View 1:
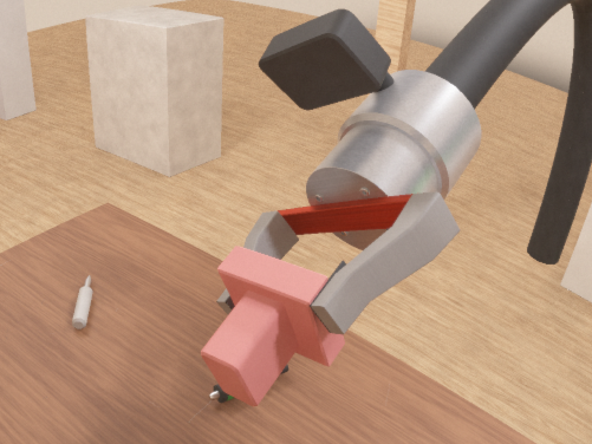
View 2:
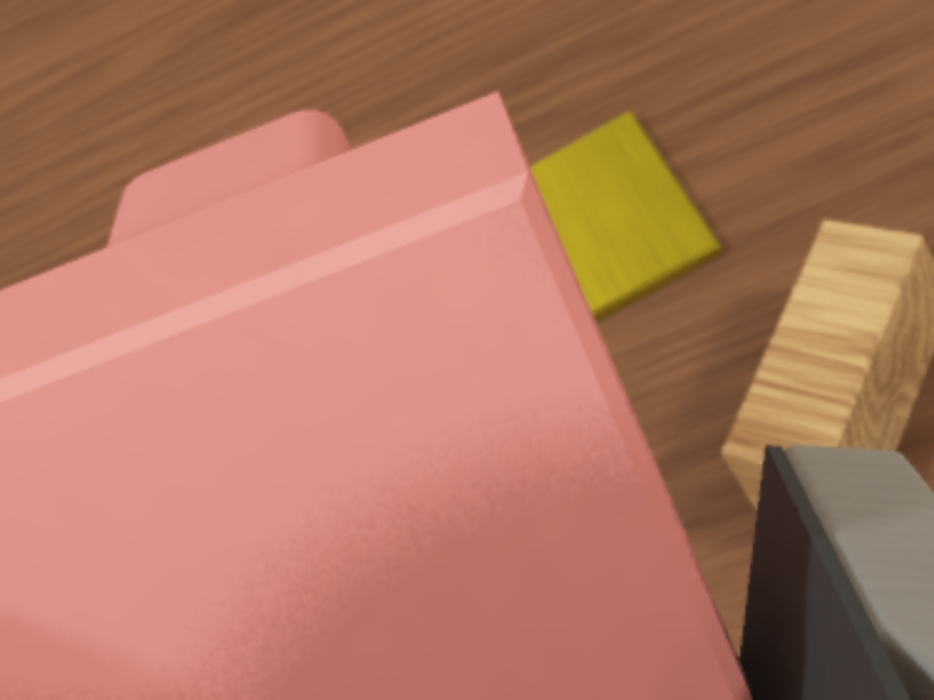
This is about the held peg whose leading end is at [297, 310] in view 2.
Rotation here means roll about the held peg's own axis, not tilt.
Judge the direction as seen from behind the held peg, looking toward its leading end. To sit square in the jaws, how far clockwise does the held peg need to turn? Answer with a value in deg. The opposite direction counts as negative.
26

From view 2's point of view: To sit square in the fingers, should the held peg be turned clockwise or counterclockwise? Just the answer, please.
clockwise

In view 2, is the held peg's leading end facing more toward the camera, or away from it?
away

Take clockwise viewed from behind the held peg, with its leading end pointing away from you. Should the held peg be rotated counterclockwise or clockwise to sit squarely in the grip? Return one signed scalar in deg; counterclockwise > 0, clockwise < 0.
-26

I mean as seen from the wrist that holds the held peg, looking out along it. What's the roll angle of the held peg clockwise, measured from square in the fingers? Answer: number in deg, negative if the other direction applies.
-26
